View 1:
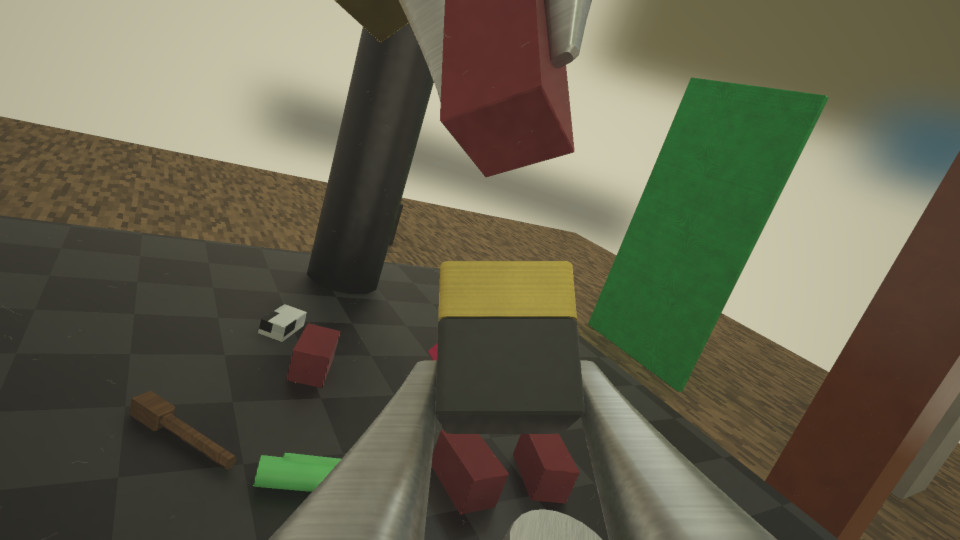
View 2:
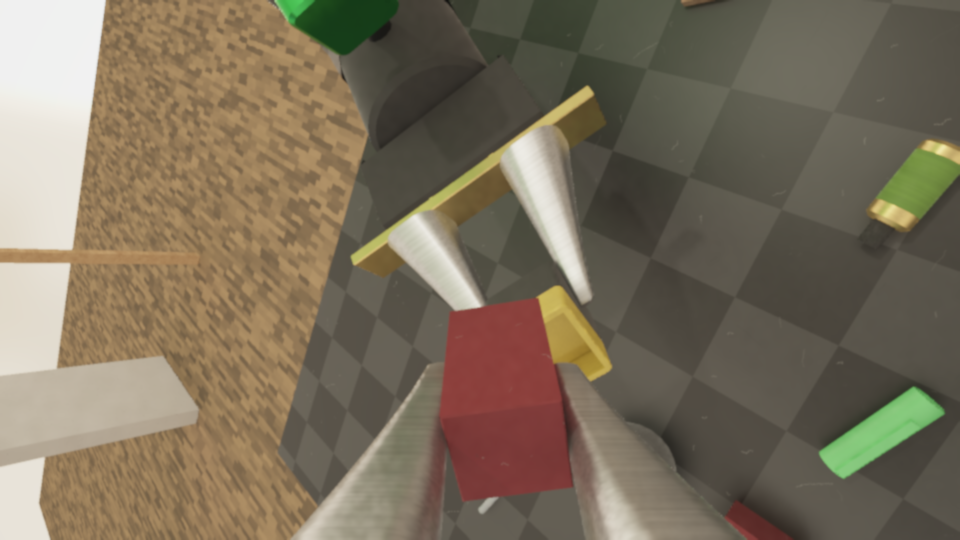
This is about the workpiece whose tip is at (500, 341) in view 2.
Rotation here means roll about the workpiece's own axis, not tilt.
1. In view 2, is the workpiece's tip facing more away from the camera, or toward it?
Away

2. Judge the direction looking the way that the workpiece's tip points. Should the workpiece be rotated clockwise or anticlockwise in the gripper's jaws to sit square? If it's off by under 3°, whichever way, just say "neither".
Clockwise

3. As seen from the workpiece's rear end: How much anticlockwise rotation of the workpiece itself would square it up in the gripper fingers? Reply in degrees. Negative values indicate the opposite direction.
-10

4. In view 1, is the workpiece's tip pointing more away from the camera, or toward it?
Toward

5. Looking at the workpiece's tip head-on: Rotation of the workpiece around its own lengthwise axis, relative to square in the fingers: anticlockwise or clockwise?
Clockwise
